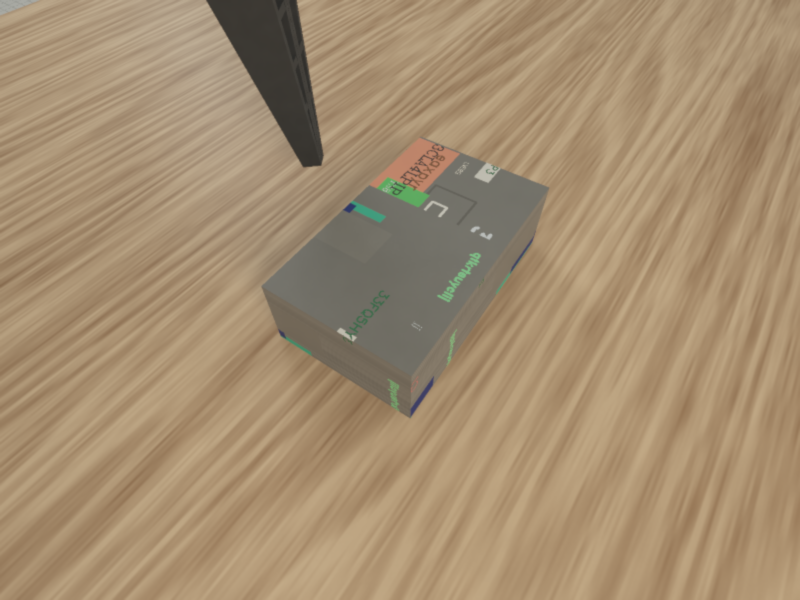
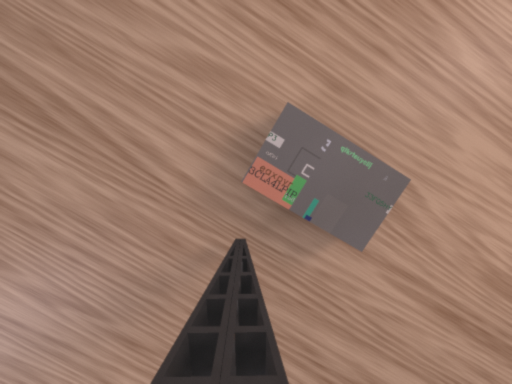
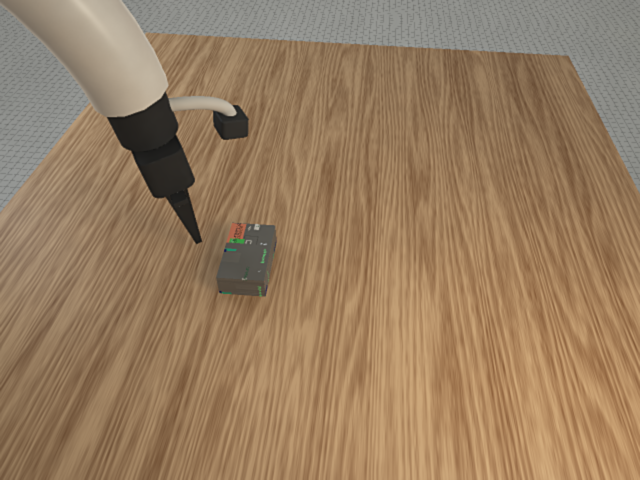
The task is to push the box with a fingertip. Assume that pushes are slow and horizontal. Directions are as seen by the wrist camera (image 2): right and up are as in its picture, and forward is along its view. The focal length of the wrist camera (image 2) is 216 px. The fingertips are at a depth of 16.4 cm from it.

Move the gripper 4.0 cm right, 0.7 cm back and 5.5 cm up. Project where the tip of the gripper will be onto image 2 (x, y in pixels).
[295, 170]

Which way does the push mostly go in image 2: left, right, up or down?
up

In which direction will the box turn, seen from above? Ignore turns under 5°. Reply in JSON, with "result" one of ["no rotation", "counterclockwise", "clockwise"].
{"result": "clockwise"}
